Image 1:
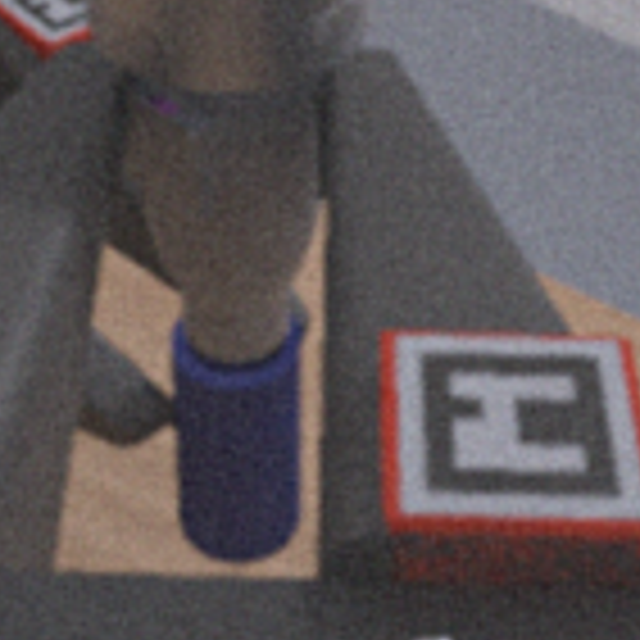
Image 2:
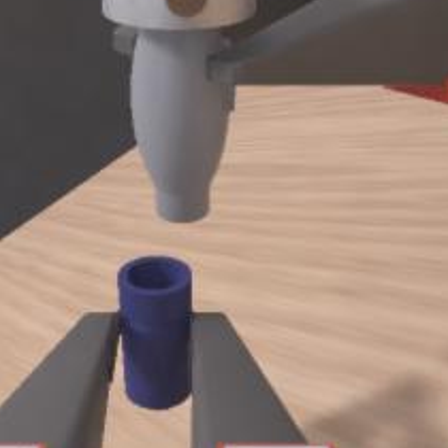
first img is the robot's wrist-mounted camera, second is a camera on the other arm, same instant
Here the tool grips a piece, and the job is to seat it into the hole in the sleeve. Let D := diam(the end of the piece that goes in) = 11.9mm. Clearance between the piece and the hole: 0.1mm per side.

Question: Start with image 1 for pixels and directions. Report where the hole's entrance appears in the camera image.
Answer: [236, 338]

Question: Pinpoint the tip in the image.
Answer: [236, 324]

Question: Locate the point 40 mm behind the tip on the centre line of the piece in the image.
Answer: [231, 25]

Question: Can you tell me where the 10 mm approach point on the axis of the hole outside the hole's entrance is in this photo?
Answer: [235, 276]

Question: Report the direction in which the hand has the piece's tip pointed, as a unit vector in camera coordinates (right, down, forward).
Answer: [-0.01, 0.84, 0.54]

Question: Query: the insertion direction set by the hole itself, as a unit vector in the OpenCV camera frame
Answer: [-0.01, 0.84, 0.54]

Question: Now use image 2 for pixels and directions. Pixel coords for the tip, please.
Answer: [182, 210]

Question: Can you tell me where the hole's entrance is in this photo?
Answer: [154, 274]

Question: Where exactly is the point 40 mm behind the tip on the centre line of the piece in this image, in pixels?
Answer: [179, 21]

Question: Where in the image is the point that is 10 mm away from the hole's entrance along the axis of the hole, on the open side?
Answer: [153, 233]

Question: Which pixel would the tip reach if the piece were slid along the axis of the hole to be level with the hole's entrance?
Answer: [183, 256]

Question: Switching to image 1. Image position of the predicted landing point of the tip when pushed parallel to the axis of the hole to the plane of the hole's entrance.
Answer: [237, 397]

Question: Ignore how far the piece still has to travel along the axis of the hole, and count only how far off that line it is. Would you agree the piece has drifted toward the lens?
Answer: Yes

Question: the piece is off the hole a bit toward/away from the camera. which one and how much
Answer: toward, 9.6 mm

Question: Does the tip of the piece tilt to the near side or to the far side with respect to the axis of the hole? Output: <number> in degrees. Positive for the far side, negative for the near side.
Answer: 0

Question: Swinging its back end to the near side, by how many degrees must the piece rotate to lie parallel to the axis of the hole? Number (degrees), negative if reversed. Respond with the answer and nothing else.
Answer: 0

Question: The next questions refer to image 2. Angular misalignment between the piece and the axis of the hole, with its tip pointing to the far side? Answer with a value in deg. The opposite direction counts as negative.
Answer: 0
